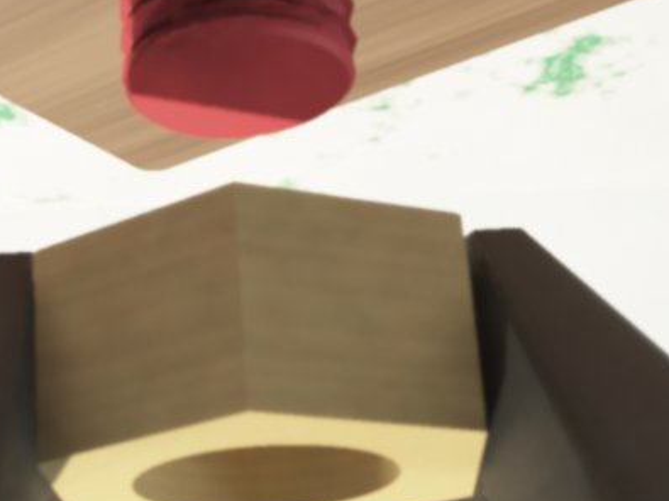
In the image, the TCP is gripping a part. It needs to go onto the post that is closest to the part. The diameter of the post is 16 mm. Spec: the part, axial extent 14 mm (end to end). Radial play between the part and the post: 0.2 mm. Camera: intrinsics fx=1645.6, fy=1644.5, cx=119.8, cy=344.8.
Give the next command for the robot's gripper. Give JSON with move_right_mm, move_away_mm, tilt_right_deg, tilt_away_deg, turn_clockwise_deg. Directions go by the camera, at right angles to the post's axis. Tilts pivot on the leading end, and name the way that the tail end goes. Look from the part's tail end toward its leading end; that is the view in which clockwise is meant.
{"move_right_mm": 0.0, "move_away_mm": -0.1, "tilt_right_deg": 0, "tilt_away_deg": 0, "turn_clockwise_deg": 0}
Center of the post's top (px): x=240, y=89
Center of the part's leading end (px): x=252, y=274
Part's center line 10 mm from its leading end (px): x=261, y=424
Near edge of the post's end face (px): x=236, y=34
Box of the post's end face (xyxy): [131, 34, 349, 138]
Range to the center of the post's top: 11.1 cm
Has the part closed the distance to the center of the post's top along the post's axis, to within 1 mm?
No
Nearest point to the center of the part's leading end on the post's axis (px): x=252, y=274
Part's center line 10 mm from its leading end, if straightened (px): x=261, y=424
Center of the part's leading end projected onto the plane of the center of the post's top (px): x=240, y=90
